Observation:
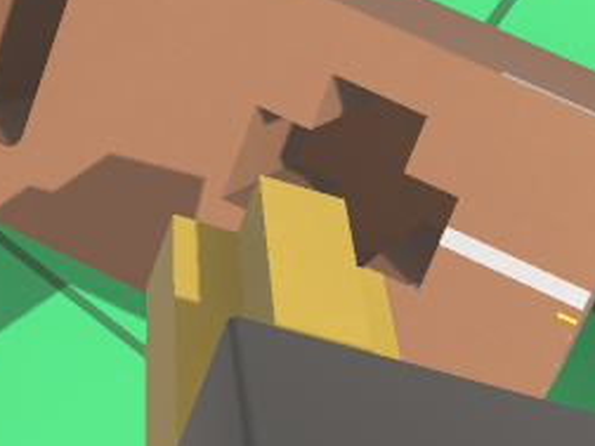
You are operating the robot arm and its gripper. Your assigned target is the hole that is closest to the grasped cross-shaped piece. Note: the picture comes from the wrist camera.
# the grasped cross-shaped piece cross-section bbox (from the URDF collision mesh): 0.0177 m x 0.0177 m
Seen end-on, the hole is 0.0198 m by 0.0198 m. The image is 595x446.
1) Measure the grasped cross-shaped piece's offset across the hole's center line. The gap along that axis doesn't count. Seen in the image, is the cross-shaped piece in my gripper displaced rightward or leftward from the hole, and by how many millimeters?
Leftward, 1.6 mm
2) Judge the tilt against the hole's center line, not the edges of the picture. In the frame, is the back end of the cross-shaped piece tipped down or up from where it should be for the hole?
down
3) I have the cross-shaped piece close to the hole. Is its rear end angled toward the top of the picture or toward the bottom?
Bottom
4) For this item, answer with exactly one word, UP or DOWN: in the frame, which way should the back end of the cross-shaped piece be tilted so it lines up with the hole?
UP
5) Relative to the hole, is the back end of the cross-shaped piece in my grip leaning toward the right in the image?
Yes
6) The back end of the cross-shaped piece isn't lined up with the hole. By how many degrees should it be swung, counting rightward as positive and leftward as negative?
-19°
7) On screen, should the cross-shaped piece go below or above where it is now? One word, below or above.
above
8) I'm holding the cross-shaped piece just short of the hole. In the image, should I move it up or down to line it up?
up
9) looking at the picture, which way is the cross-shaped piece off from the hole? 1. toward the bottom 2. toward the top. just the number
1
